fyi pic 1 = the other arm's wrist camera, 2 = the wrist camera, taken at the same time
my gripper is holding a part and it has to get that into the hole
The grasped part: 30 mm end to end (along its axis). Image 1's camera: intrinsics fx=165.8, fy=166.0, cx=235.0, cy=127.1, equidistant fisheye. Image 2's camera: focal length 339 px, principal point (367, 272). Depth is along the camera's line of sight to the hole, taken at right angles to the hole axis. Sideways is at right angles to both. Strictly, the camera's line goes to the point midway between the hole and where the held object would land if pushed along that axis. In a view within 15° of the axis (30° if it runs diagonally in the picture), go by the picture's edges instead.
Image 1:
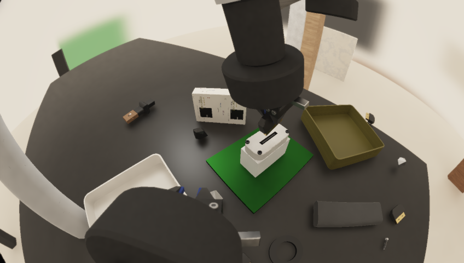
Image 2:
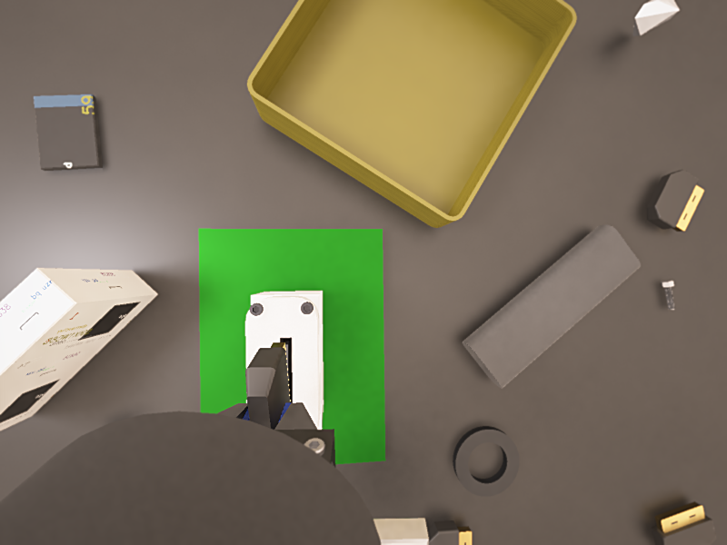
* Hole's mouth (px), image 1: (268, 137)
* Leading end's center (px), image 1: (273, 127)
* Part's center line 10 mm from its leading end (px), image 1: (272, 122)
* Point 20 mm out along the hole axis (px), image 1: (271, 128)
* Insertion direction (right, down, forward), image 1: [-0.01, 0.72, 0.69]
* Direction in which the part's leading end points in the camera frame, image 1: [0.29, 0.61, 0.74]
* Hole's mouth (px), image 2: (286, 372)
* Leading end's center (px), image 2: (282, 378)
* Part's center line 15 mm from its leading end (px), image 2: (272, 400)
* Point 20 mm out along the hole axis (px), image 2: (280, 386)
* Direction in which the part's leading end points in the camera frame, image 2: [0.01, -0.29, 0.96]
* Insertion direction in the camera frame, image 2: [-0.11, 0.01, 0.99]
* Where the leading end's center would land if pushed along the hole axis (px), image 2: (288, 365)
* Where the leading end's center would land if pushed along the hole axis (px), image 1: (270, 137)
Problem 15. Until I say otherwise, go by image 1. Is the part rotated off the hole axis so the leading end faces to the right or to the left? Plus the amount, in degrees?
15 degrees right
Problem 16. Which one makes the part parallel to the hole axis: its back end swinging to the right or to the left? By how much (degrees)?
15 degrees right
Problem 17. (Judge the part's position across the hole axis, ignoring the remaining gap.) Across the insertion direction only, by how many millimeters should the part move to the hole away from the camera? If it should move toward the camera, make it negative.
-3 mm
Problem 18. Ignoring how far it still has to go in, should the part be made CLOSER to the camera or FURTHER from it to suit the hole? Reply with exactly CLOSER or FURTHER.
CLOSER
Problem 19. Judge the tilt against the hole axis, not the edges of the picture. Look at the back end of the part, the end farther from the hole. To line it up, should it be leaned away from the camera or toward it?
Away
